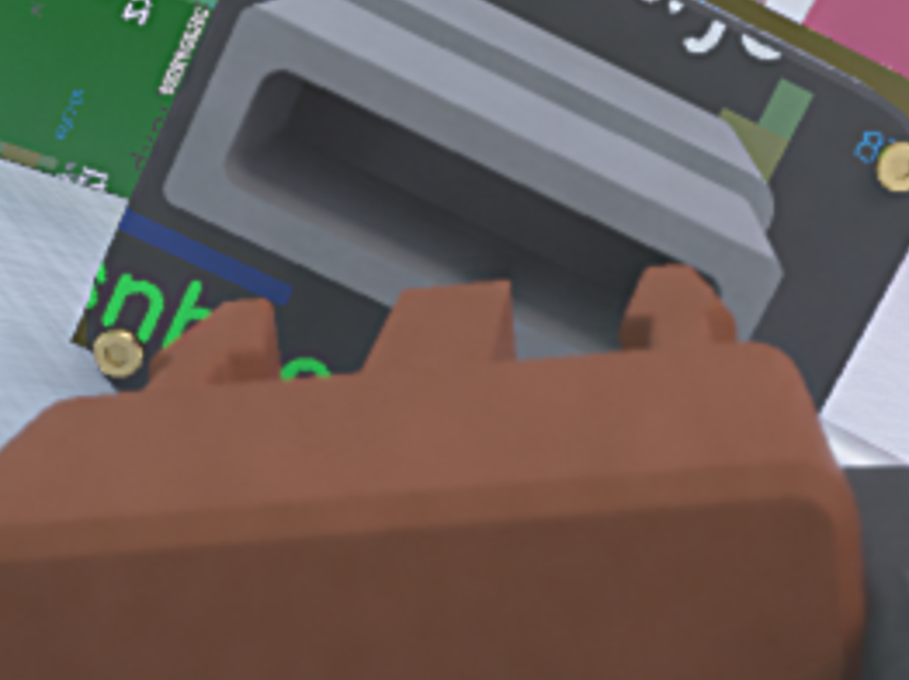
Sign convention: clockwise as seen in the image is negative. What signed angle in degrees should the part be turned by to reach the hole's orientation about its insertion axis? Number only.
-31
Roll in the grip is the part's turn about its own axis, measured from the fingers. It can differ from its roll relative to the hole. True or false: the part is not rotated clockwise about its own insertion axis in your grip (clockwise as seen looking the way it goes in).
True
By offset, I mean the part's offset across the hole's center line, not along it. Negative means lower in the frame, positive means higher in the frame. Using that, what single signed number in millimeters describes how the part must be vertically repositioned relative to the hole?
+5 mm
